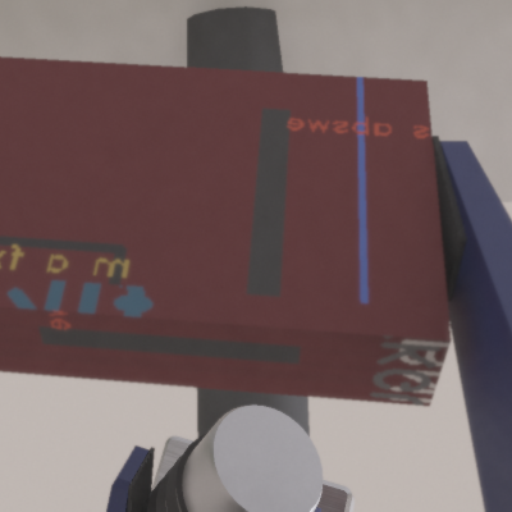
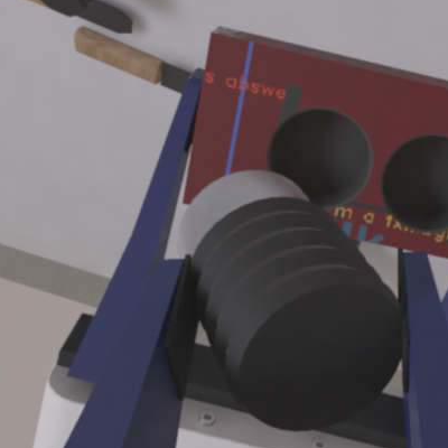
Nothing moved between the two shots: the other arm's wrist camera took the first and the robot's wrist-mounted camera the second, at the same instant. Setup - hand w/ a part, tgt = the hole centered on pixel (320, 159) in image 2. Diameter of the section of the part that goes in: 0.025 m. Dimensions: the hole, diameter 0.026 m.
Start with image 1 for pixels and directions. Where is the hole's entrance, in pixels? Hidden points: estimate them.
(196, 266)

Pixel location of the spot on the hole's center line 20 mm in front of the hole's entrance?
(200, 339)

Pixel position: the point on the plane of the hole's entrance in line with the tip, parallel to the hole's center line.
(282, 267)

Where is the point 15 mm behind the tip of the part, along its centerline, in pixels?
(237, 493)

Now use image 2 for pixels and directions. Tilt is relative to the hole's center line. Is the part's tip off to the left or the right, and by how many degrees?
The left, 22°

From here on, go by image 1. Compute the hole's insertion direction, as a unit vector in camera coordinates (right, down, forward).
[-0.01, -0.70, -0.72]

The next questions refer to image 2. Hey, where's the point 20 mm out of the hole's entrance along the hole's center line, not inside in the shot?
(318, 181)

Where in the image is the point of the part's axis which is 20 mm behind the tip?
(280, 287)

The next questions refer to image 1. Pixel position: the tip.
(269, 461)

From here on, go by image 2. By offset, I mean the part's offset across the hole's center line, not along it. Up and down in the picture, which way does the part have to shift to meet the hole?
Down

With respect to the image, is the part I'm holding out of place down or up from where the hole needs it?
up

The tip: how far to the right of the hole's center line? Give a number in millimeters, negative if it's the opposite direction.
-11.9

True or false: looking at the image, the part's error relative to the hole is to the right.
False

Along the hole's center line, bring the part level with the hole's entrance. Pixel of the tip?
(273, 145)

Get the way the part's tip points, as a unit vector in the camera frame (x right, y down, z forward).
[-0.42, -0.47, 0.78]

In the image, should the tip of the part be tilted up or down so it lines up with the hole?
down

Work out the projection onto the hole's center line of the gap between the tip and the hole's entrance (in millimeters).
64.6

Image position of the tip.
(245, 230)
